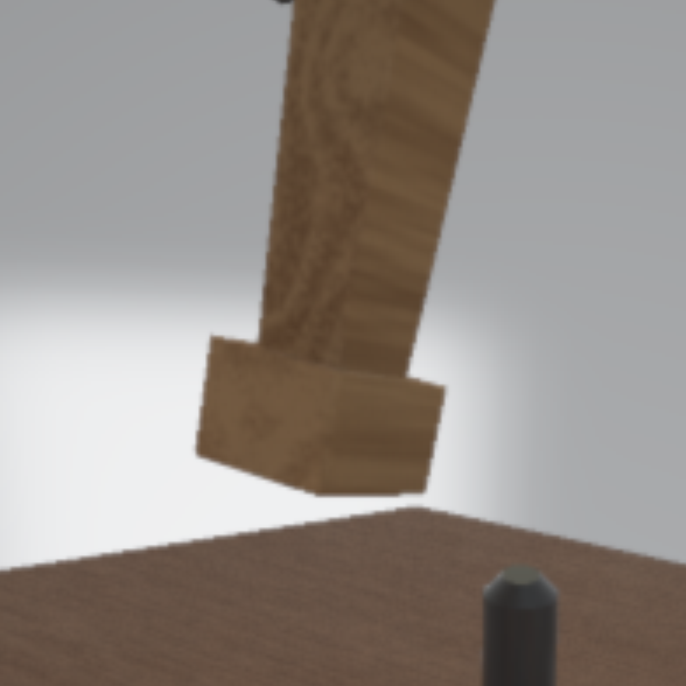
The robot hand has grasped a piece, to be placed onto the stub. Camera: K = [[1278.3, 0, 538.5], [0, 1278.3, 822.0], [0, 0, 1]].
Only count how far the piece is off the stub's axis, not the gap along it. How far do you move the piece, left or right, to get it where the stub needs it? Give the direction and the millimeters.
16.1 mm right
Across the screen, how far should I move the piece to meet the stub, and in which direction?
16.1 mm to the right
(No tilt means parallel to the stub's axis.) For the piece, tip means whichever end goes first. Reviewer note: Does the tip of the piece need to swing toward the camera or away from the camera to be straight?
The tip needs to swing 2.0° away from the camera.
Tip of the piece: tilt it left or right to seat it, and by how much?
Right by 12.5°
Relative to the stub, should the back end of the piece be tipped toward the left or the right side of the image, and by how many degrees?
Toward the left side, 12.5 degrees
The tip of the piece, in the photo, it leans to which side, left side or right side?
left
